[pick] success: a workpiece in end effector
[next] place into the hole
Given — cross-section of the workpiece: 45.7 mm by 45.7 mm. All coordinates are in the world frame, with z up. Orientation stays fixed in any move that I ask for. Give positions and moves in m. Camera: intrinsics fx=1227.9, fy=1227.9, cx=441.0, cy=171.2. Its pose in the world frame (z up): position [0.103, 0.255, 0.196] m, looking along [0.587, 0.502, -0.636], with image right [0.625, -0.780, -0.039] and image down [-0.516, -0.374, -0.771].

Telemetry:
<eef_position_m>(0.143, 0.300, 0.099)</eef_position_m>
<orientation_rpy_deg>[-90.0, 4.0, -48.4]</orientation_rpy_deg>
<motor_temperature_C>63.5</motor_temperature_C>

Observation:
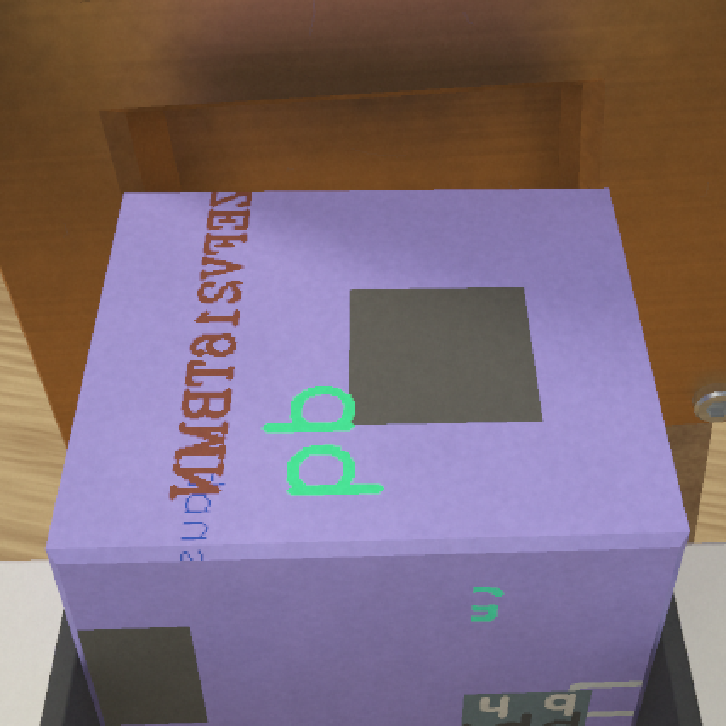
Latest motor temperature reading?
63.5 C
